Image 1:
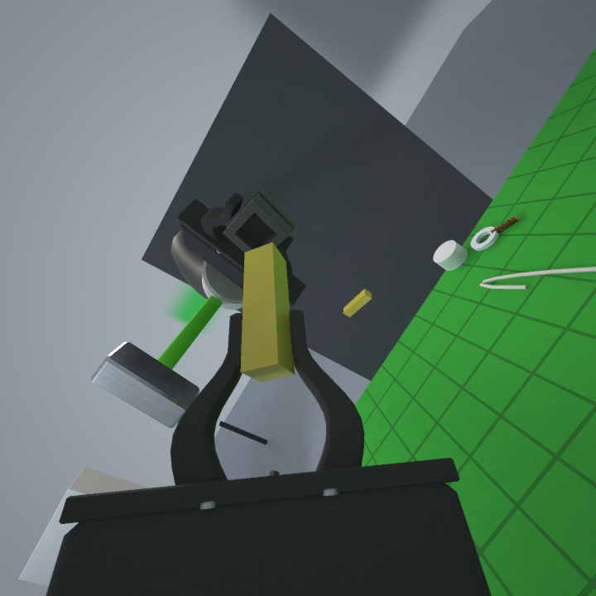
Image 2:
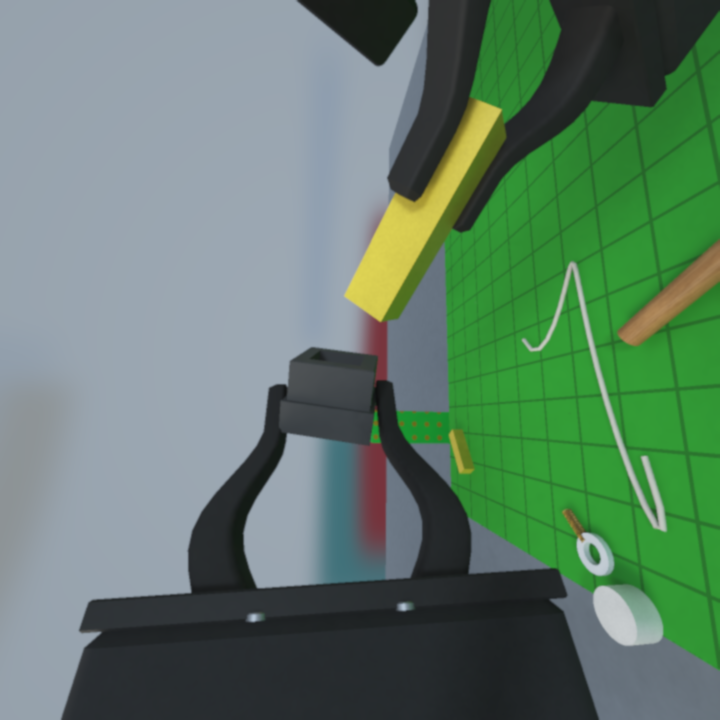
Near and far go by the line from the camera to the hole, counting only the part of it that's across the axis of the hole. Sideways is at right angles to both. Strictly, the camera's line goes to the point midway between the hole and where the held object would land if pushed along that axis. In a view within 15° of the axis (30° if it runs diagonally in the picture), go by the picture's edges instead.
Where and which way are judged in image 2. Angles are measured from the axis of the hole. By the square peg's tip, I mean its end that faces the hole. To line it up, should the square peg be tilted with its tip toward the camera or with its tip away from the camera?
Tilt it 14° with its tip toward the camera.
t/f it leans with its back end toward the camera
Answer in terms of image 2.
true
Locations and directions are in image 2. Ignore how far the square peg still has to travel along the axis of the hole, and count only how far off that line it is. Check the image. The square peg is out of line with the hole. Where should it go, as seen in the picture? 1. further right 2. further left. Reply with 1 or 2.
2
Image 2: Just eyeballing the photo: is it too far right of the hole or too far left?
It's too far right.
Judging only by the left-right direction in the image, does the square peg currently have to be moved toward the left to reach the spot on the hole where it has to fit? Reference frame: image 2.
Yes
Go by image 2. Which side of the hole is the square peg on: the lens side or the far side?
the far side
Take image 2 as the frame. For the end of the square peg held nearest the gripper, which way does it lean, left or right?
right
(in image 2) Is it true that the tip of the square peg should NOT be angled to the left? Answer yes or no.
yes
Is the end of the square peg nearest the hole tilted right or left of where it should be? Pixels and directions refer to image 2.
left
